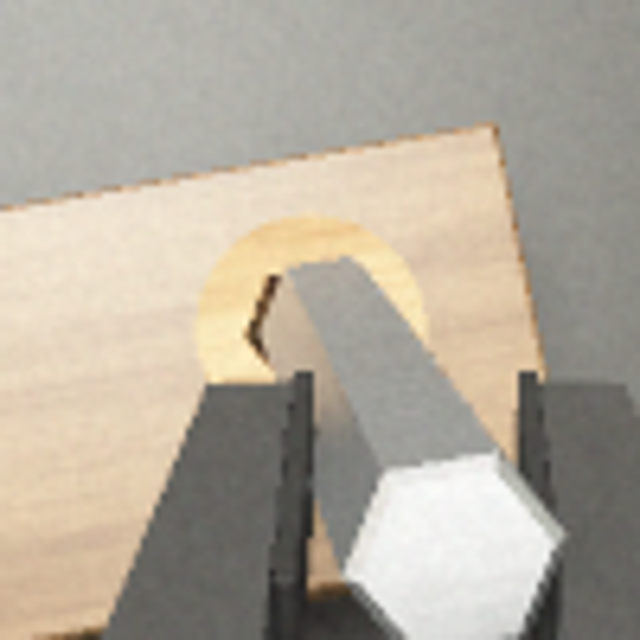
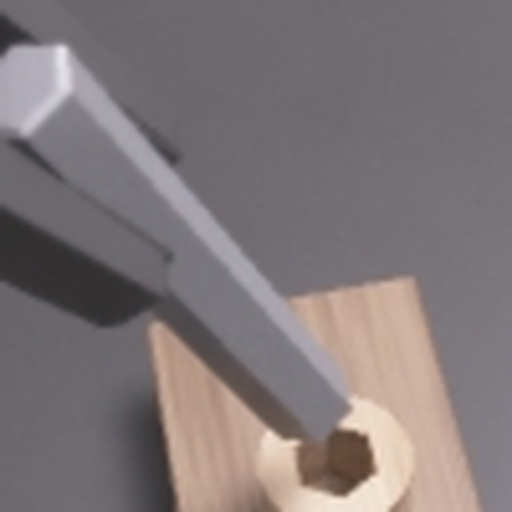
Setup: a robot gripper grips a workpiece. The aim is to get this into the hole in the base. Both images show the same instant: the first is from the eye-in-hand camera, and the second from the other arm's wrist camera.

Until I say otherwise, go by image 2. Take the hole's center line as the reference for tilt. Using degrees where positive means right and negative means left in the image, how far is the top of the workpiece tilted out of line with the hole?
-21°
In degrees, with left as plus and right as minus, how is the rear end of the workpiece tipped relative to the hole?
+21°
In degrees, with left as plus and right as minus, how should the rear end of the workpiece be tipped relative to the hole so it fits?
-21°
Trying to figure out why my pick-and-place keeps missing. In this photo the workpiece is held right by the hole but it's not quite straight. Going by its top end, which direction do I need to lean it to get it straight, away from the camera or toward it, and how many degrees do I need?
Away from the camera, 5°
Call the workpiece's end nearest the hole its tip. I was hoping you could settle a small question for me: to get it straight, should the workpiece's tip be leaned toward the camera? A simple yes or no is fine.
Yes
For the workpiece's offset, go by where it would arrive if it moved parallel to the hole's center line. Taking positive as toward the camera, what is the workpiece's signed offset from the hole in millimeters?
+1.1 mm
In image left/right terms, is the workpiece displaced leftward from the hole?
Yes
